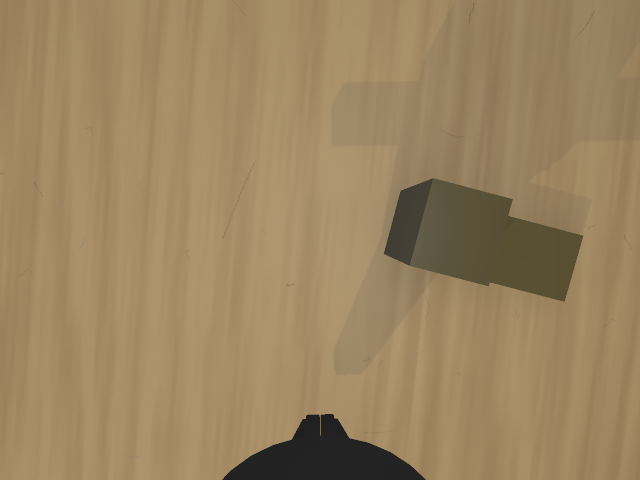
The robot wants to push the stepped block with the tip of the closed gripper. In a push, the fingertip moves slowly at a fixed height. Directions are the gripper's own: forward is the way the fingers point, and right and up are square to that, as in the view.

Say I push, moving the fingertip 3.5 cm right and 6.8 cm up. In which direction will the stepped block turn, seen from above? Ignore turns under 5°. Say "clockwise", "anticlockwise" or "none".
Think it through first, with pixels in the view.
The push goes from (320, 427) to (409, 249).
In the view, it goes mostly up.
The center of mass is at (459, 237).
The push's line passes left of the center of mass.
Pushing up, left of the center of mass, turns it clockwise.
Answer: clockwise
